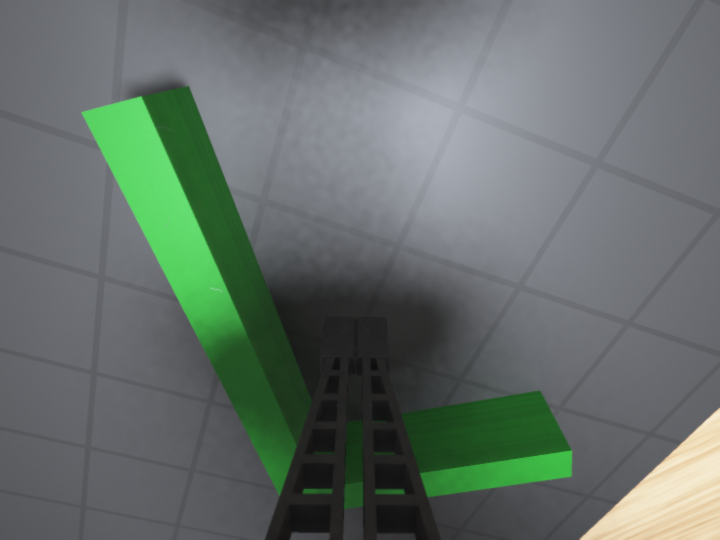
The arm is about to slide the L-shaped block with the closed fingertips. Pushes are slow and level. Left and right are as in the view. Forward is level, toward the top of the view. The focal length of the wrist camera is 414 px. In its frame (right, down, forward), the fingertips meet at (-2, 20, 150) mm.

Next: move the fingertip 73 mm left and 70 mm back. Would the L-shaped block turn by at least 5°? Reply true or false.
true
